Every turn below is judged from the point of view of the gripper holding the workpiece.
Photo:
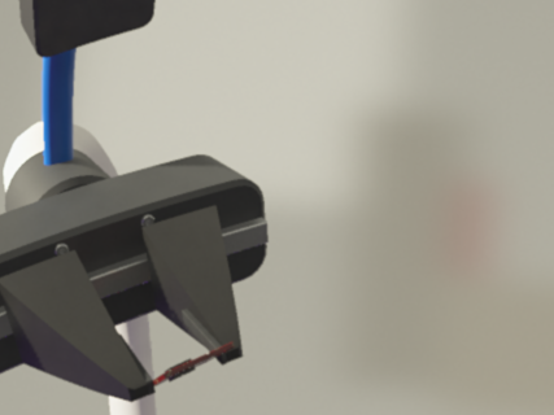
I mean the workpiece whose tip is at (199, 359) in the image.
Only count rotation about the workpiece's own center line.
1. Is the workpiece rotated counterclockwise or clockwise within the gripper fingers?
Clockwise
